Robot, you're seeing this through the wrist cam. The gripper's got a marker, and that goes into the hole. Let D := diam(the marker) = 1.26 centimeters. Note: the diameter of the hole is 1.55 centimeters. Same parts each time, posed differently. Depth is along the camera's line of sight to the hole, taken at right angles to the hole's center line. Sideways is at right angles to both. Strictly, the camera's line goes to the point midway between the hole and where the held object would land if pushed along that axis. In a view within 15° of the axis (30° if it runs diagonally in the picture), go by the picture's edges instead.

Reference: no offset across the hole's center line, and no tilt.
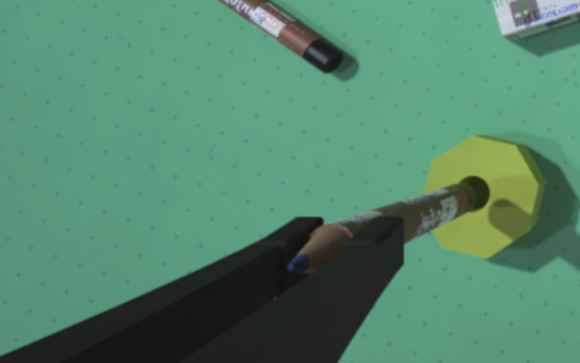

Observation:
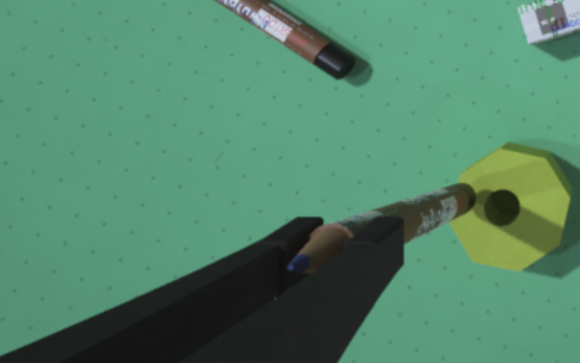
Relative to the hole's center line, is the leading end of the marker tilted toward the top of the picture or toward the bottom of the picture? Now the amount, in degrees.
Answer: down, 6.1 degrees
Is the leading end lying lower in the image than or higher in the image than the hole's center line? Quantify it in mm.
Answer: higher, 7 mm
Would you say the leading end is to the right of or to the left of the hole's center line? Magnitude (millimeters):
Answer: left, 15 mm
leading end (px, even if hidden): (461, 198)
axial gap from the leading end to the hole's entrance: 11 mm

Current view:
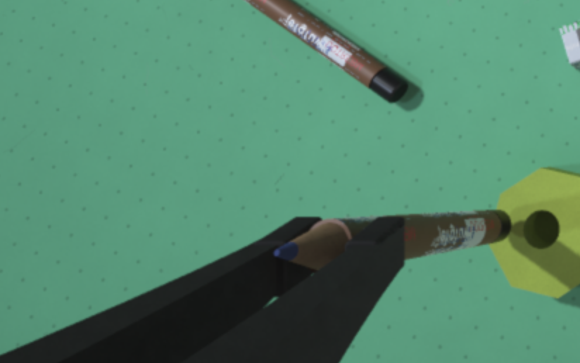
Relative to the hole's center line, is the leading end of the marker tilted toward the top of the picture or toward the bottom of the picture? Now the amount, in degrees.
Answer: down, 3.6 degrees
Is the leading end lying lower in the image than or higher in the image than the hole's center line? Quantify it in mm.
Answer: higher, 3 mm
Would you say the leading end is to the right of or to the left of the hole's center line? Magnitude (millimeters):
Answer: left, 16 mm
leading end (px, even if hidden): (497, 225)
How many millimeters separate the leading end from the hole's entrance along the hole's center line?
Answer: Can't tell exactly when looking along the axis: about 3 to 32 mm. A look from the side would help.

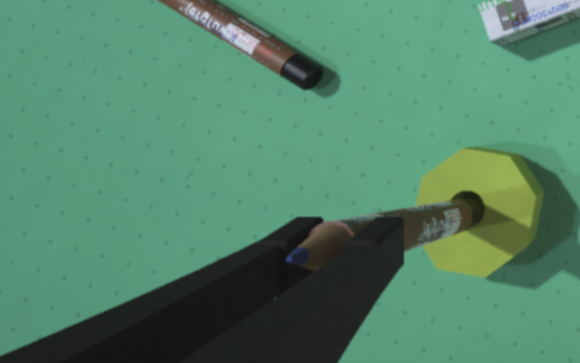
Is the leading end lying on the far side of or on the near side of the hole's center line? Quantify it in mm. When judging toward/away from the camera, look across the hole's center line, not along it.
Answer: 0 mm
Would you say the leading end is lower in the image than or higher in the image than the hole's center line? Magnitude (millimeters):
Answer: lower, 1 mm
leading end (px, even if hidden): (466, 213)
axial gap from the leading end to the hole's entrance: 2 mm

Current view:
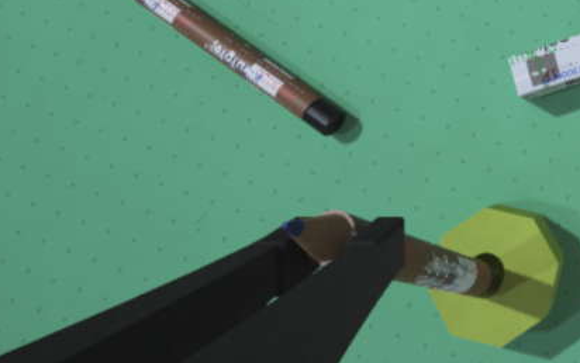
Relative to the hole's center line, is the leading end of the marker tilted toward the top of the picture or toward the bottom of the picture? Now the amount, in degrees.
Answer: down, 15.0 degrees
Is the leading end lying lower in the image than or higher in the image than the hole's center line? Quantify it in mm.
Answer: lower, 3 mm
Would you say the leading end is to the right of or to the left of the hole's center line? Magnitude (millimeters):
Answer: right, 1 mm
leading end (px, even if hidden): (486, 281)
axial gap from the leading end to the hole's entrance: 2 mm

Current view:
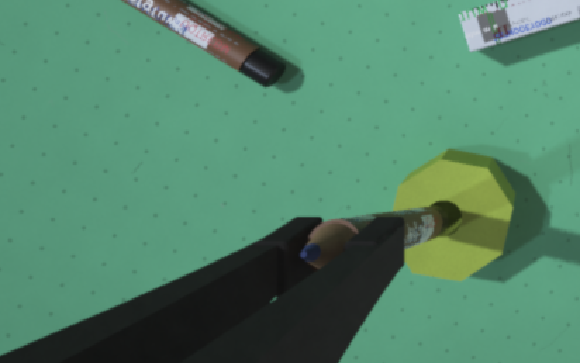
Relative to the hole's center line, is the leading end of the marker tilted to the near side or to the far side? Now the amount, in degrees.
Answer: far side, 12.6 degrees
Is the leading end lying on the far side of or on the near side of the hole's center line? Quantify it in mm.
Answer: near side, 1 mm
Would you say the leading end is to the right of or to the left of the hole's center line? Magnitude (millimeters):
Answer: left, 3 mm
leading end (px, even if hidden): (432, 222)
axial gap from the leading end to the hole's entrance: 10 mm
